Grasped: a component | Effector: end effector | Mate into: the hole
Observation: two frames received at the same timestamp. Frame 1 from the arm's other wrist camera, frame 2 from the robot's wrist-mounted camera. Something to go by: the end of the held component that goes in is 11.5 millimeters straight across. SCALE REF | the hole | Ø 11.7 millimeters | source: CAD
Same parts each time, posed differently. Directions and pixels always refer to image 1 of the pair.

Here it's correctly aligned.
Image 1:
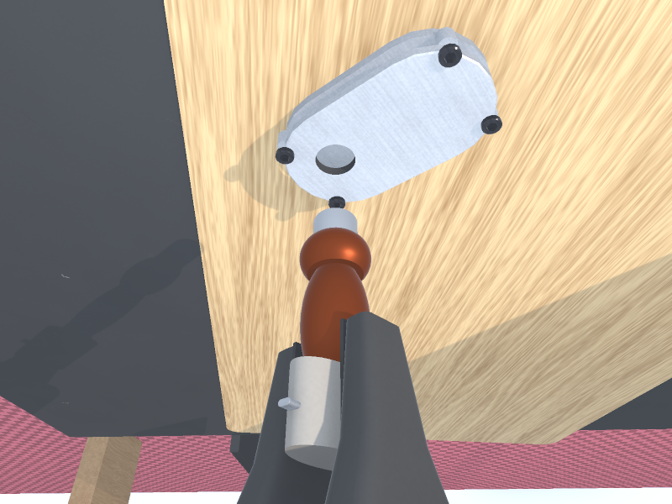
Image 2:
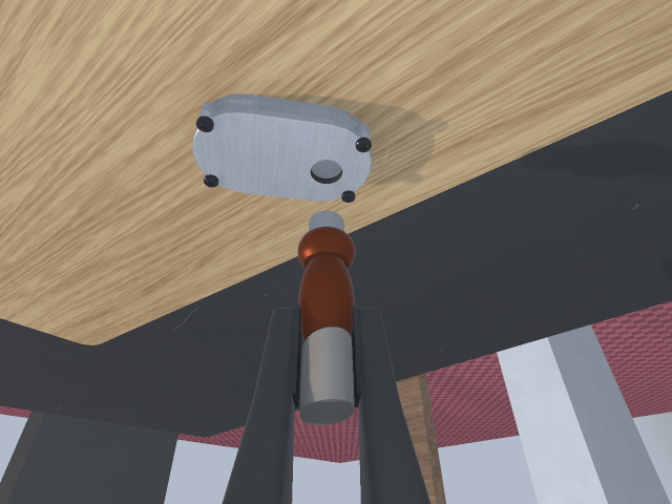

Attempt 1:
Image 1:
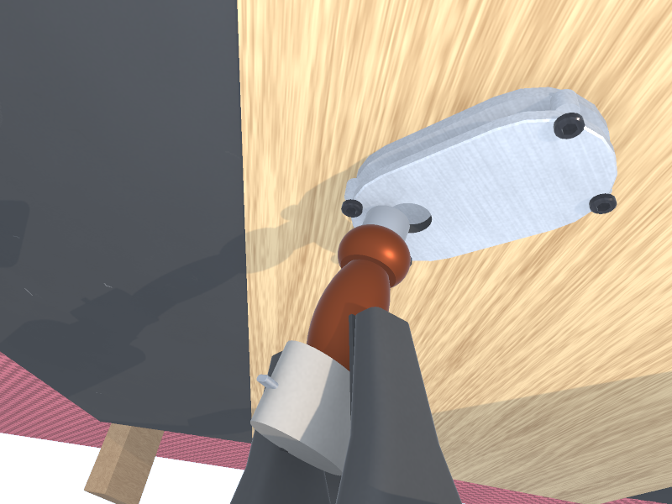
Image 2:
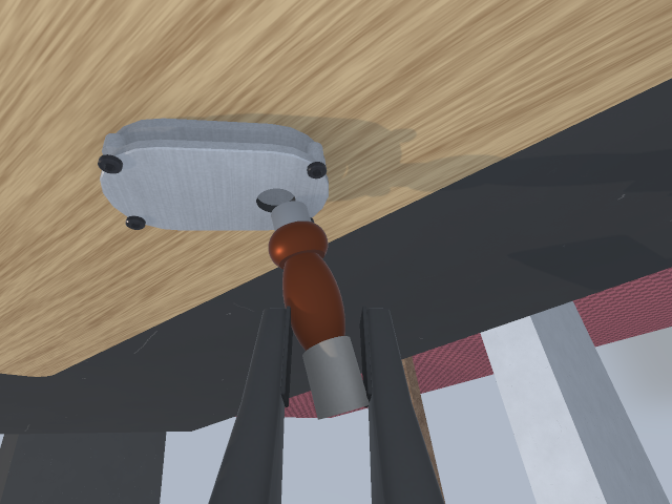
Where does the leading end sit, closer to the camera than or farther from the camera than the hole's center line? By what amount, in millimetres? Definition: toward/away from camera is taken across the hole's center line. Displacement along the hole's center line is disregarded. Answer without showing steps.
0.3 mm closer

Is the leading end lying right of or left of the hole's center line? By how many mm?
5.0 mm left

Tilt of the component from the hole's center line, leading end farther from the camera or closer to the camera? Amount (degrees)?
1° closer

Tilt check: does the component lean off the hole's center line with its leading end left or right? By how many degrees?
12° right

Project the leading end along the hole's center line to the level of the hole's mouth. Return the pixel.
(388, 216)

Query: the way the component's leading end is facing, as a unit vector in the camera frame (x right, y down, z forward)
[0.35, -0.77, 0.54]

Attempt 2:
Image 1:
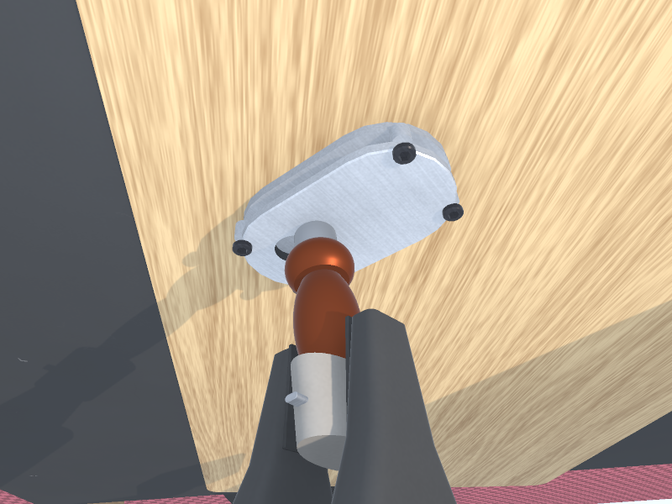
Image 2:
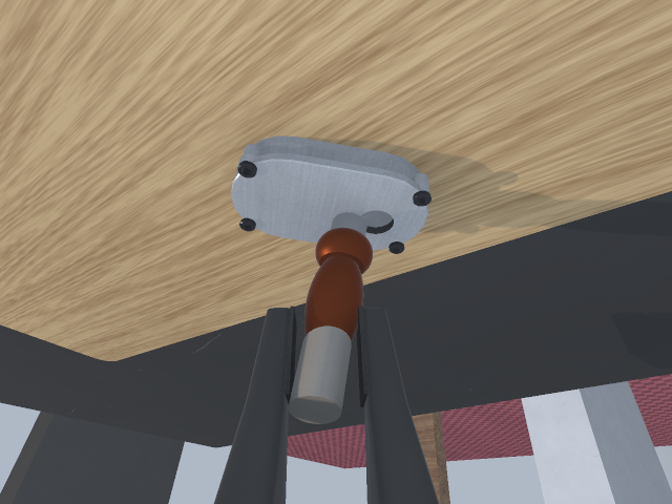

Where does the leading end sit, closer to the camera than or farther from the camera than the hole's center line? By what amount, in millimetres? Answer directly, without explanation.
6.6 mm closer

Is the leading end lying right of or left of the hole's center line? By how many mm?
5.3 mm right

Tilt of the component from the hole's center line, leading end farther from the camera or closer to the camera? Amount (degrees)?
4° farther

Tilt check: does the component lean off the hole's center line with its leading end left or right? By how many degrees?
4° left

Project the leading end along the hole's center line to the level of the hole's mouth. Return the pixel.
(314, 233)

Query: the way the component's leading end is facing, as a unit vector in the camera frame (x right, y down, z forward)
[-0.13, -0.72, 0.69]
